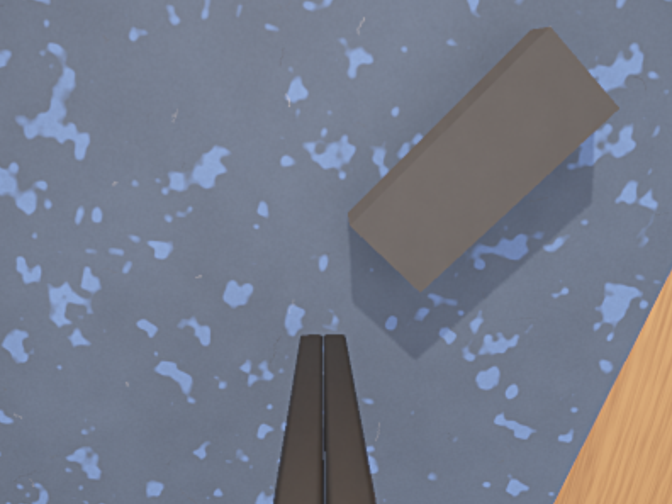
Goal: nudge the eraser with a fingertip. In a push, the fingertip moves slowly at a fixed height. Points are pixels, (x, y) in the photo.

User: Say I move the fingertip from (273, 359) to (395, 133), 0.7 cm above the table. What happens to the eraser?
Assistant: It slides, and turns clockwise by about 35° (seen from above).

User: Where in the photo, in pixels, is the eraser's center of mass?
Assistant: (474, 164)

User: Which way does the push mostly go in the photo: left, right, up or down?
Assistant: up
